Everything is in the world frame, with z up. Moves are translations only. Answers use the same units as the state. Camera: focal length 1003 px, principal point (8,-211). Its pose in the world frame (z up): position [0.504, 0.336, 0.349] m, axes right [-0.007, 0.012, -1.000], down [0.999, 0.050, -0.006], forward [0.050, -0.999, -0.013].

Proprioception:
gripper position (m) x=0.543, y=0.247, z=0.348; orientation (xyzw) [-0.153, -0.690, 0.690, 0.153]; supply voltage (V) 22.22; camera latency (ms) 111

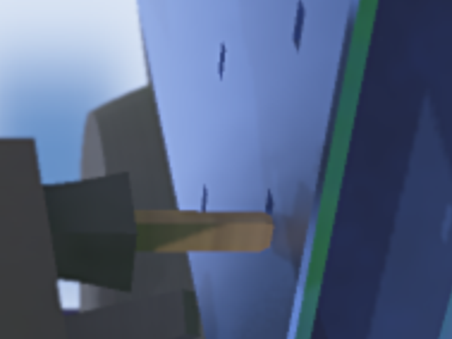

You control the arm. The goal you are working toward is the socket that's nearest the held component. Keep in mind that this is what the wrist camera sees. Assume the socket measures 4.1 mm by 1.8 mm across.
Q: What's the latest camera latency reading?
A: 111 ms
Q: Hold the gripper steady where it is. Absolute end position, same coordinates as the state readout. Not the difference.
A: x=0.543, y=0.247, z=0.348
